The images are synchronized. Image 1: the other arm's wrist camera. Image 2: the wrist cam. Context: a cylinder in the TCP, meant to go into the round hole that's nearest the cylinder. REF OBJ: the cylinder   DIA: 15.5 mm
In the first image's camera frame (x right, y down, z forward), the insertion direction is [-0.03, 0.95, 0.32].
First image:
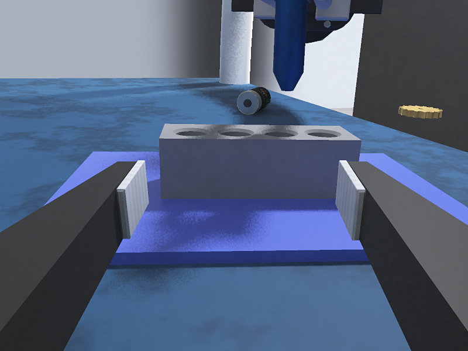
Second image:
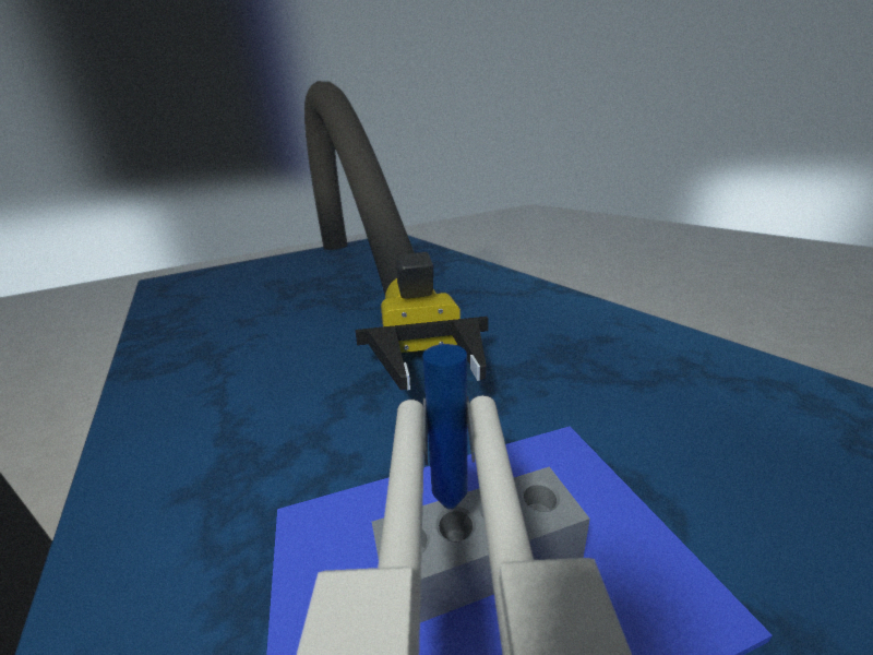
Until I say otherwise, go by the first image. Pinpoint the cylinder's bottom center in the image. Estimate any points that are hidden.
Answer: [287, 90]

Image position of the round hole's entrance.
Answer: [279, 132]

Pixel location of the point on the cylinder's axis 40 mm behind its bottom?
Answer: [291, 6]

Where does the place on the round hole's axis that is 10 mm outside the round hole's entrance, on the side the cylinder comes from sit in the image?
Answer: [280, 113]

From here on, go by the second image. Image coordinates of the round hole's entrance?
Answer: [455, 523]

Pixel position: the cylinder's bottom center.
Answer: [450, 503]

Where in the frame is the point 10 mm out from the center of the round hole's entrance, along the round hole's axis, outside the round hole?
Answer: [454, 509]

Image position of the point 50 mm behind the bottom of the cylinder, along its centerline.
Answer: [446, 412]

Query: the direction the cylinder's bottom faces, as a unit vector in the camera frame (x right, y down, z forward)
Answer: [0.04, 0.90, 0.44]

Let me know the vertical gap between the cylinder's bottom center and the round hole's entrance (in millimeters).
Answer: 21.0 mm

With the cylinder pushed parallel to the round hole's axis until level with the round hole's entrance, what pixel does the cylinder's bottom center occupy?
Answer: [452, 535]

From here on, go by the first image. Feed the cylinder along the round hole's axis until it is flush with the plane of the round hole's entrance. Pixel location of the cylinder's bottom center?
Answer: [284, 130]

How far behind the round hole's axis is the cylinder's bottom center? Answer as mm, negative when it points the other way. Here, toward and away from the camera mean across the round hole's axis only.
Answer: 5.7

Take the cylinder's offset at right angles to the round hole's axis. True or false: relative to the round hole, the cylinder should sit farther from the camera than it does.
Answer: False
